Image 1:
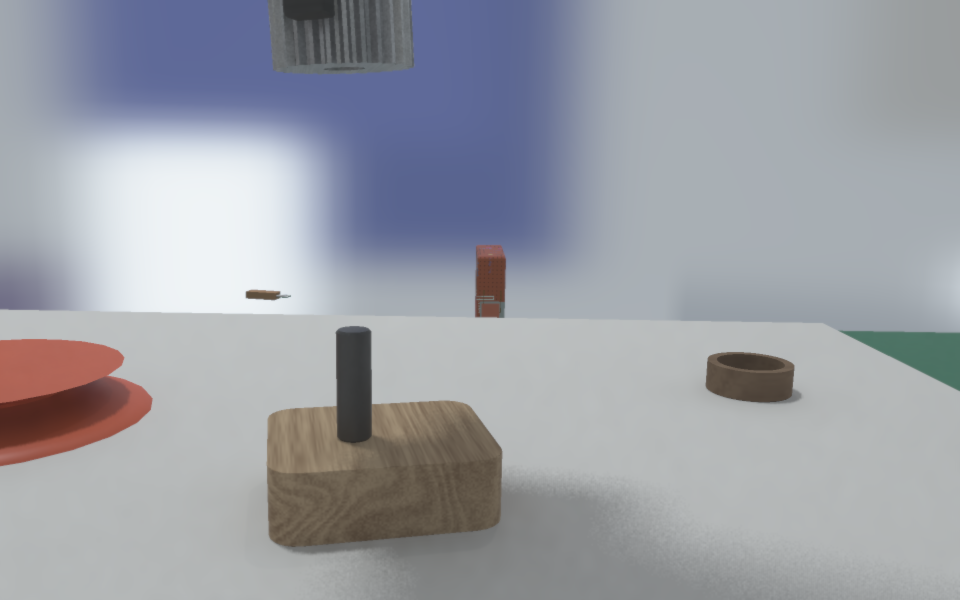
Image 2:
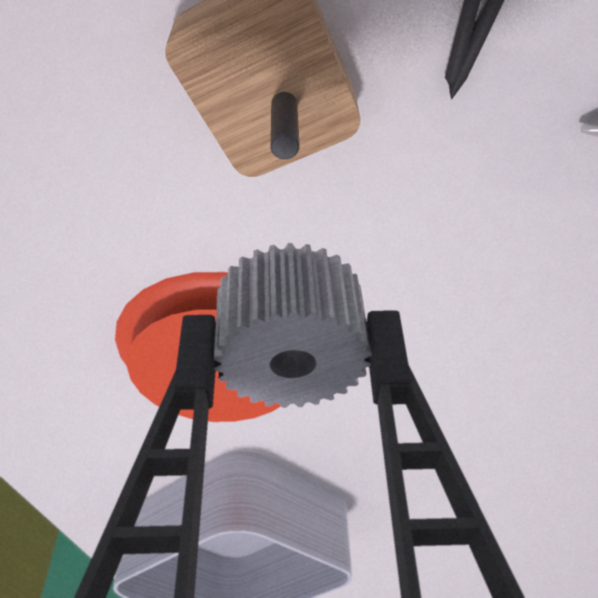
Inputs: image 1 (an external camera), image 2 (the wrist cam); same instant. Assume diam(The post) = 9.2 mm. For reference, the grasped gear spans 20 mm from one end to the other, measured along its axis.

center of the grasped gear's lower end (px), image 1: (344, 68)
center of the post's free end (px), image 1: (353, 329)
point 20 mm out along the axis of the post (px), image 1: (353, 252)
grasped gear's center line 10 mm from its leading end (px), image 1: (341, 26)
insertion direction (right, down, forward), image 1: [-0.02, 0.98, 0.18]
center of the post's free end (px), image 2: (284, 147)
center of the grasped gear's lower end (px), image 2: (289, 296)
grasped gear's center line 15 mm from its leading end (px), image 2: (292, 345)
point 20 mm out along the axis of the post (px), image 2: (285, 183)
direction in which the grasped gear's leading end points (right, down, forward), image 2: [-0.05, -0.73, 0.68]
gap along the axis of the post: 65 mm
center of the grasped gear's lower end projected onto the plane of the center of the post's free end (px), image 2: (286, 152)
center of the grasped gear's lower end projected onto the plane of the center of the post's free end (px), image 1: (346, 329)
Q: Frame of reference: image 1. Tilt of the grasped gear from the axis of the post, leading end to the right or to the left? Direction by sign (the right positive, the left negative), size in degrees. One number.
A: 3
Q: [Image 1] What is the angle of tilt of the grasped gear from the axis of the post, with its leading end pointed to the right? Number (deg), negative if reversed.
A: 3
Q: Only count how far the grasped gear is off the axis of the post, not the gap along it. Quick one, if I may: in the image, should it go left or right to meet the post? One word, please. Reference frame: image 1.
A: right
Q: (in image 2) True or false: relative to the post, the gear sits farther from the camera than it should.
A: True
